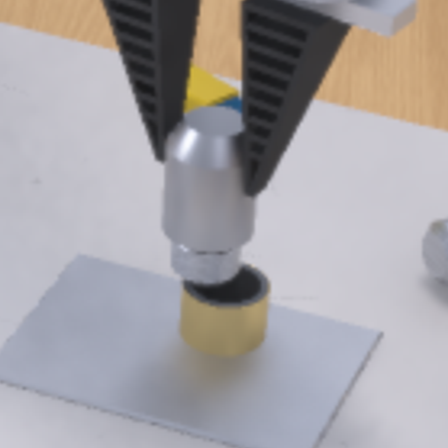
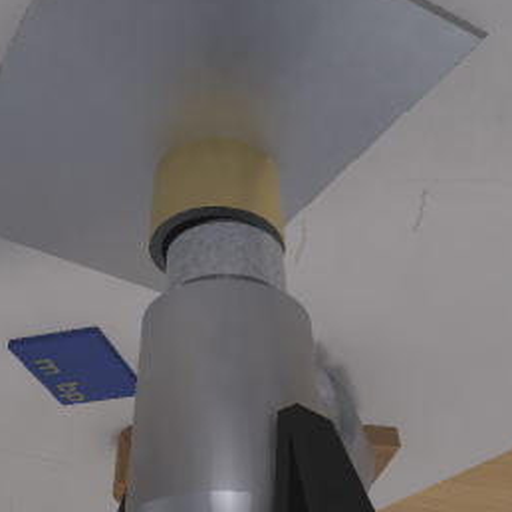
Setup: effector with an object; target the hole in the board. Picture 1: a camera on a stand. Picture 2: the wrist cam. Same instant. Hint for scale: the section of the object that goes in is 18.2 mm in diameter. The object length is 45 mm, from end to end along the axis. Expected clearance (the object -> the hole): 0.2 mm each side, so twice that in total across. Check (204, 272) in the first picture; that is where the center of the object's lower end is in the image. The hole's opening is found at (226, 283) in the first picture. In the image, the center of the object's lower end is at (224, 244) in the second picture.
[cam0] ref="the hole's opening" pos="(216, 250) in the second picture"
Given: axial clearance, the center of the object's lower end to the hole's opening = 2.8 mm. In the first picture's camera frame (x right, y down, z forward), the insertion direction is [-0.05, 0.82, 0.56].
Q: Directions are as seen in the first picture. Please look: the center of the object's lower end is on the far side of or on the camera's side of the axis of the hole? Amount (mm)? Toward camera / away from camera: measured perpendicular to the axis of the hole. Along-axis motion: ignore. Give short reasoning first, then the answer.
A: The first picture: tip at (204, 272), hole at (226, 283)
The second picture: tip at (224, 244), hole at (216, 250)
Let g be the gap along the axis, d the offset away from the first picture's camera, and s the offset to the right in the first picture
s ≈ -5.9 mm
In the first picture it looks 2.4 mm out along the axis: 0.84 g + 0.55 d = 2.4
In the second picture it looks 1.4 mm across the axis (right is positive): 0.98 d - 0.22 s = 1.4
Solving: g = 2.8 mm, d = 0.1 mm
Answer: far side, 0.1 mm
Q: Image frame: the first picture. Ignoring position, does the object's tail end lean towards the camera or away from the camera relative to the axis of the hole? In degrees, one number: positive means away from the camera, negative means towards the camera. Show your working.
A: If it were straight, the object would be seen about 57° from end-on
It's seen about 57° from end-on
Its tail end leans 57 - 57 = 0°
Answer: 0
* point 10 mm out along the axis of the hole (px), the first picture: (228, 251)
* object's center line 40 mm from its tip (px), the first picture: (214, 139)
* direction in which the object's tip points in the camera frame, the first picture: [-0.05, 0.82, 0.56]
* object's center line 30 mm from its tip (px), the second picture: (227, 450)
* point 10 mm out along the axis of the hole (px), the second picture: (216, 305)
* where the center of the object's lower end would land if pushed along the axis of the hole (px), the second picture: (224, 229)
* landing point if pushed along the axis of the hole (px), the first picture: (203, 281)
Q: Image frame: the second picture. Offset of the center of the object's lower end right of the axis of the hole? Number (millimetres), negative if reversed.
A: 1.4
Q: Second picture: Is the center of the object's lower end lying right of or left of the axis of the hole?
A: right
